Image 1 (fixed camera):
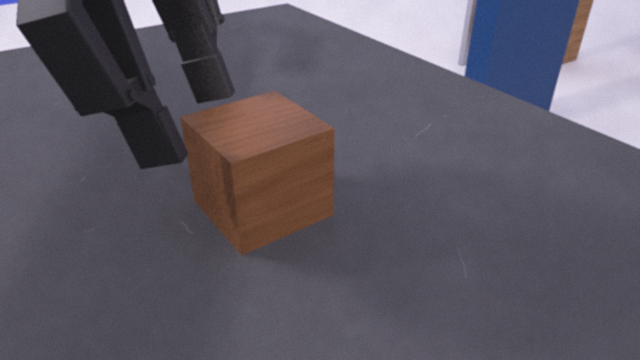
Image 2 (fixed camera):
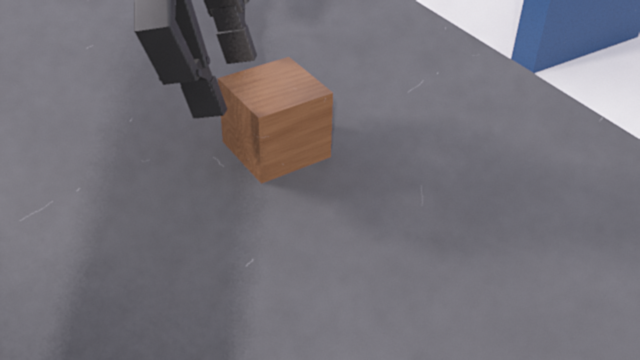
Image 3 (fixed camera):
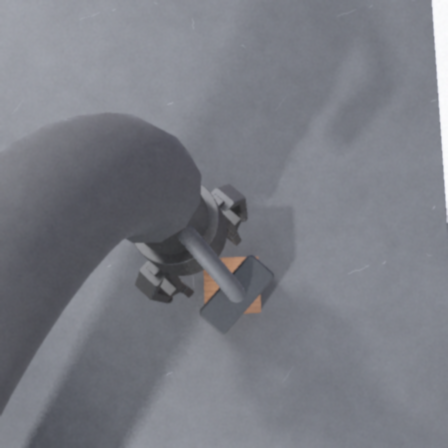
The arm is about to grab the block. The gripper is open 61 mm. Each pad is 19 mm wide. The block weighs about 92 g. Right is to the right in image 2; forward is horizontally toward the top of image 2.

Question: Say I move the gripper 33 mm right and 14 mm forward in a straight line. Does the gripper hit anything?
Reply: Yes.
